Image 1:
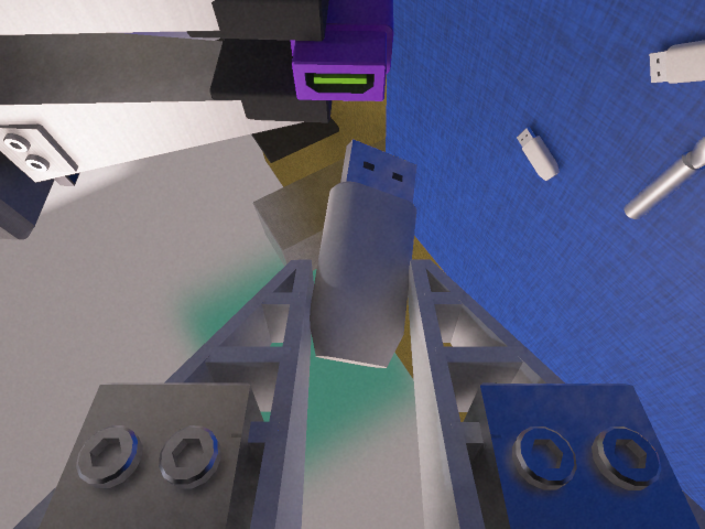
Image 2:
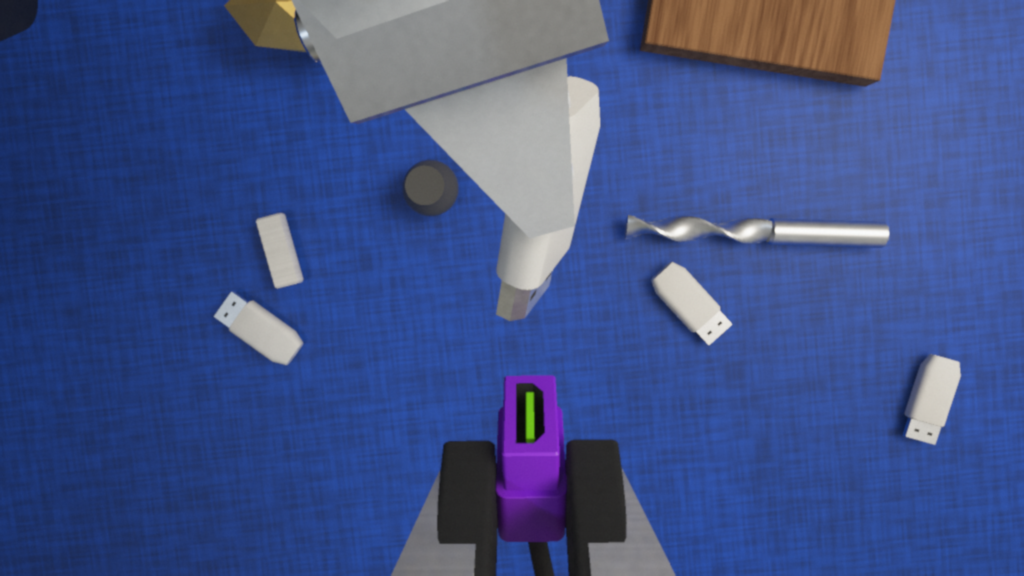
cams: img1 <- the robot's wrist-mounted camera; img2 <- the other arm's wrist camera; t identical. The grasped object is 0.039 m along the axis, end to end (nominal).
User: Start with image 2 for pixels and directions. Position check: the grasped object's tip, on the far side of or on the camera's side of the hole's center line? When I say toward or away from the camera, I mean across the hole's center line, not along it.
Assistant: far side
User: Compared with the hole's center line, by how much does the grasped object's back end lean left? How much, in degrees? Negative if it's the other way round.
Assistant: -9
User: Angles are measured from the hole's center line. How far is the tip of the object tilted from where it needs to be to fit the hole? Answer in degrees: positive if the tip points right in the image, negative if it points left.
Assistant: -9°
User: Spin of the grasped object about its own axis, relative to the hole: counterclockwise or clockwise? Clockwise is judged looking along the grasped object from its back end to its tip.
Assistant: clockwise
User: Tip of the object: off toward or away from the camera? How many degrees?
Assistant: Away, 6°
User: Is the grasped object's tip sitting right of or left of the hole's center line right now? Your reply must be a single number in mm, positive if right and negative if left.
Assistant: -0.4
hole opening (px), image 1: [339, 83]
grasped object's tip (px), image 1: [380, 156]
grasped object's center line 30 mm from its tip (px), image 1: [359, 308]
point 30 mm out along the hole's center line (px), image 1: [332, 200]
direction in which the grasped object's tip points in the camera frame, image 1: [0.14, -0.95, 0.27]
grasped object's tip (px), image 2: [525, 297]
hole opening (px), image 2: [530, 411]
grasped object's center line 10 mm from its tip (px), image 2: [534, 254]
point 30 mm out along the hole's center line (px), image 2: [528, 281]
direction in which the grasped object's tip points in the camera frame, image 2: [-0.14, 0.72, 0.67]
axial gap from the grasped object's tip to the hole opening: 19.9 mm
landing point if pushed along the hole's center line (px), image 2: [527, 378]
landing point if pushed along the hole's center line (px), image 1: [380, 82]
